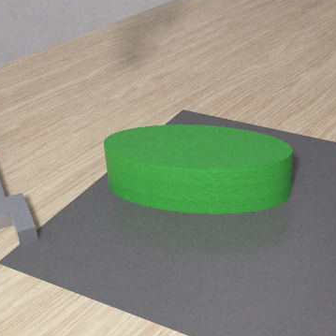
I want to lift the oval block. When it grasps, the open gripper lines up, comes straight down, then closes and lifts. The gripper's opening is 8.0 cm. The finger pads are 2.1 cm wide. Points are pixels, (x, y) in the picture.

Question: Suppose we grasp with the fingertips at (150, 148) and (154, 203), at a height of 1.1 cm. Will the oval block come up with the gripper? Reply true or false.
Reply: true
